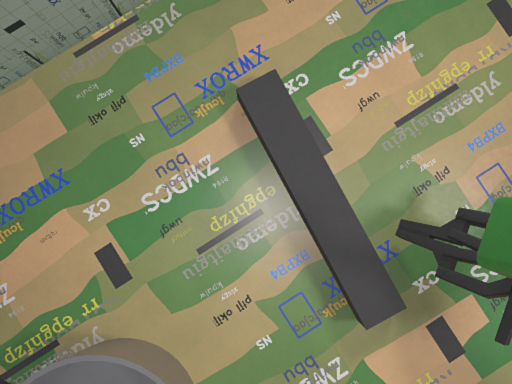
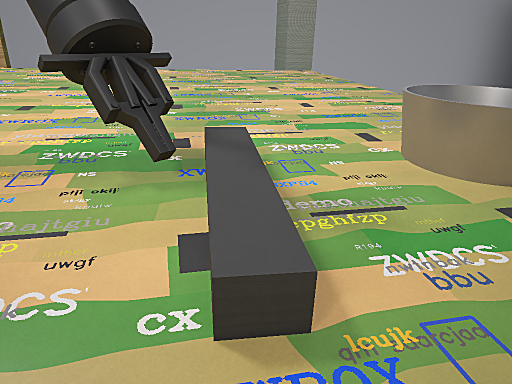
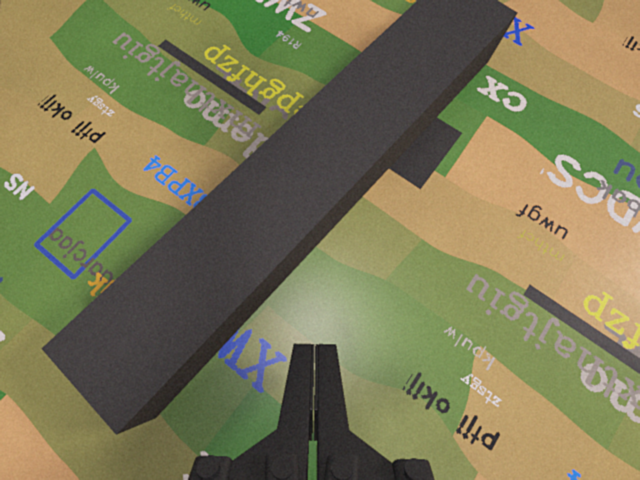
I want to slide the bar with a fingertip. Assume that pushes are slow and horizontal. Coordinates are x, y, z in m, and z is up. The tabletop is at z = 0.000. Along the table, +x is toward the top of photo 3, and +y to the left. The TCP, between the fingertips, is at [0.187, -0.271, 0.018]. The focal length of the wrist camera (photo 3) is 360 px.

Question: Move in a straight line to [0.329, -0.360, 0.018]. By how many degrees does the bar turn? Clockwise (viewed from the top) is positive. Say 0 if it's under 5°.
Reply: 0
